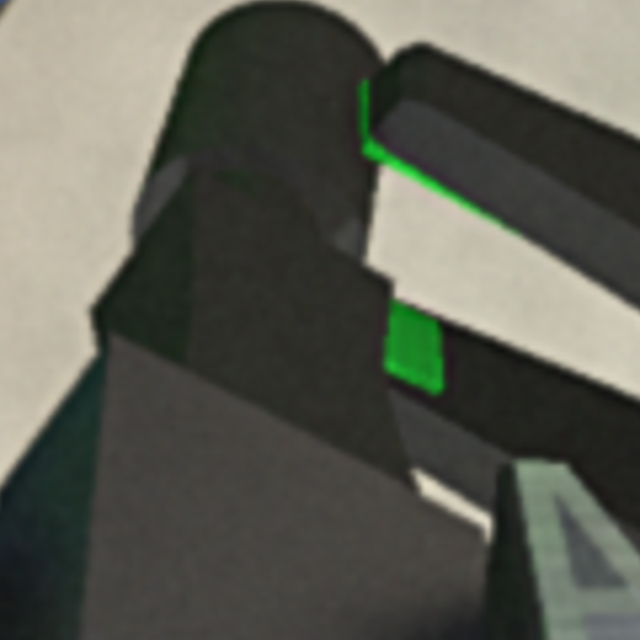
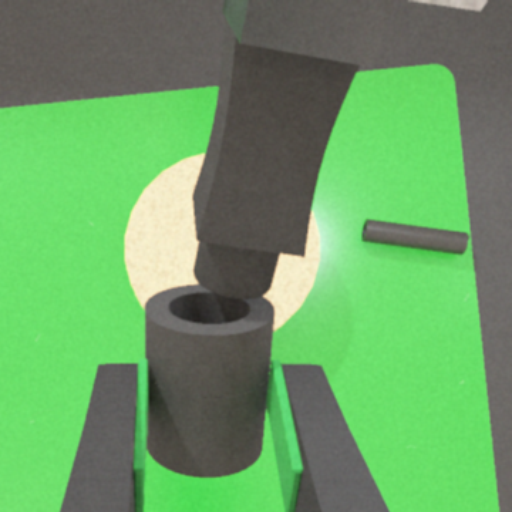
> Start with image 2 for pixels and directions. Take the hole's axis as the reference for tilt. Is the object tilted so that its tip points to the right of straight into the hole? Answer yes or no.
no

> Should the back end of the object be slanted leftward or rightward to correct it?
It should be slanted leftward.

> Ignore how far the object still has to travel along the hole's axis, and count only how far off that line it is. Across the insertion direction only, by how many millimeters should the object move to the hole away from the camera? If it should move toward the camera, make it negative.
-2 mm

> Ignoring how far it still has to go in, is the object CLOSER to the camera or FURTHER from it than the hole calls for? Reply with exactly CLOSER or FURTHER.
FURTHER

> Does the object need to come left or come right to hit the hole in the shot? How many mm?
Left, 3 mm

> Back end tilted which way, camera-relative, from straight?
Toward the camera.

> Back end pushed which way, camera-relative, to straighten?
Away from the camera.

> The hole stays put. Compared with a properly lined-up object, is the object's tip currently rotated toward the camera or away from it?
The tip is rotated 4° away from the camera.
